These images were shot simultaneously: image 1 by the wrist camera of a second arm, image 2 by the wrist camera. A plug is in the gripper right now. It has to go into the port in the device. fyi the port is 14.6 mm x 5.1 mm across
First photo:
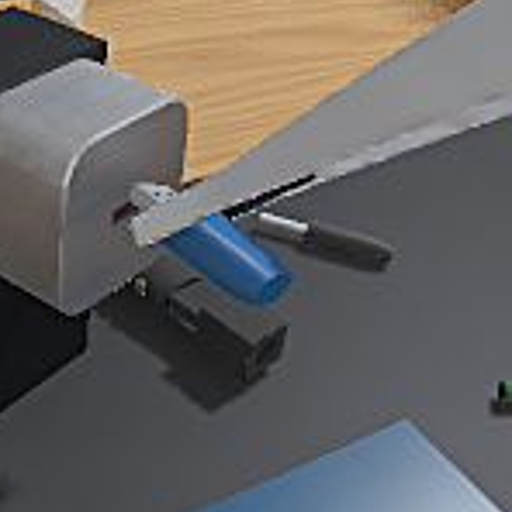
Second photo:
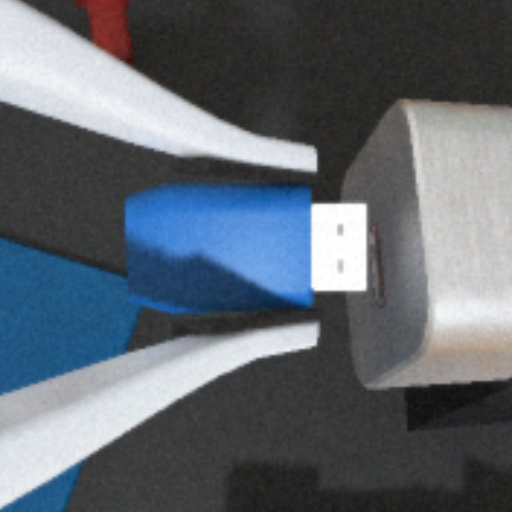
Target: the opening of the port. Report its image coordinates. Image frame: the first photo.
(133, 209)

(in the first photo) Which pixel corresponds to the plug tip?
(144, 192)

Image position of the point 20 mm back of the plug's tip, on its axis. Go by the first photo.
(213, 243)

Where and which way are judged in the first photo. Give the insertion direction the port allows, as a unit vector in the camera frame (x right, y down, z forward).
[-0.76, -0.47, 0.45]

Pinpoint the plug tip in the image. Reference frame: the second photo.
(365, 245)

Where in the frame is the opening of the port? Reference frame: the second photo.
(376, 266)

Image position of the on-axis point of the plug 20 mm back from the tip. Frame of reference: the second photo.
(241, 247)

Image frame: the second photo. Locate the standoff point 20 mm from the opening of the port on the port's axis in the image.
(260, 268)

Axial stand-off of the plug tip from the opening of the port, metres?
0.0039 m

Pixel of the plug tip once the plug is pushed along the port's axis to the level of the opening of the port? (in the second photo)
(387, 245)

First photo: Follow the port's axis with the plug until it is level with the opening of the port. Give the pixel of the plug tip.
(131, 185)

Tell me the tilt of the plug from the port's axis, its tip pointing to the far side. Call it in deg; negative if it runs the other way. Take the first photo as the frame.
-5

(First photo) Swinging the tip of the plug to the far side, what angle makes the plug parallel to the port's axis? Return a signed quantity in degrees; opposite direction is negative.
5

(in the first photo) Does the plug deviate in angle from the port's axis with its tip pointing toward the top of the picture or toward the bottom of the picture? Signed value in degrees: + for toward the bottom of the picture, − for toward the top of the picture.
-10

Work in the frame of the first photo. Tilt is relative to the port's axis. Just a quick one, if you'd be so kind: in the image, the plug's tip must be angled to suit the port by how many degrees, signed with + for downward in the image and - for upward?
+10°

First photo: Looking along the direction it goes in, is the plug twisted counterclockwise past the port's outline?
No.

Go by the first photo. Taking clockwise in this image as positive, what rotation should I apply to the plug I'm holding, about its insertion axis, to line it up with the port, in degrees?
-27°

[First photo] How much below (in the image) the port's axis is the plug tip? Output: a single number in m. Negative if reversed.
-0.0046

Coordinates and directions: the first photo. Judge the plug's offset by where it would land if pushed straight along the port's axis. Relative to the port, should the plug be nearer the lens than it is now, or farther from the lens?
Farther

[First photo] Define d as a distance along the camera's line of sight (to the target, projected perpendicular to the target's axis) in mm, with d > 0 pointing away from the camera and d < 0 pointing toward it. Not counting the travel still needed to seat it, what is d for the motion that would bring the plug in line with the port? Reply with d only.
5.8

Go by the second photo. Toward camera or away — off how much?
6.3 mm toward the camera.

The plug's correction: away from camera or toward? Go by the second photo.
Away from the camera.
